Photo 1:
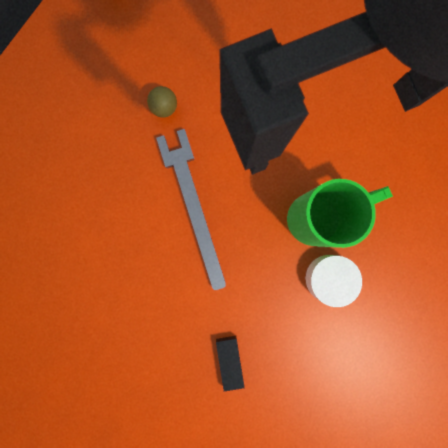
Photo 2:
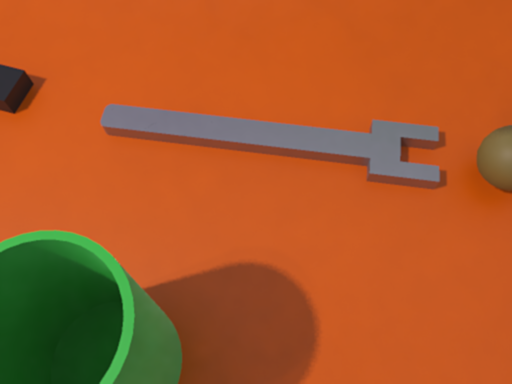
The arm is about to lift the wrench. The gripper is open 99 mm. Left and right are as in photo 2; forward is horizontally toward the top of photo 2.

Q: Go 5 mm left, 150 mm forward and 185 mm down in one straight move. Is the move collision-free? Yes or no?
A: Yes
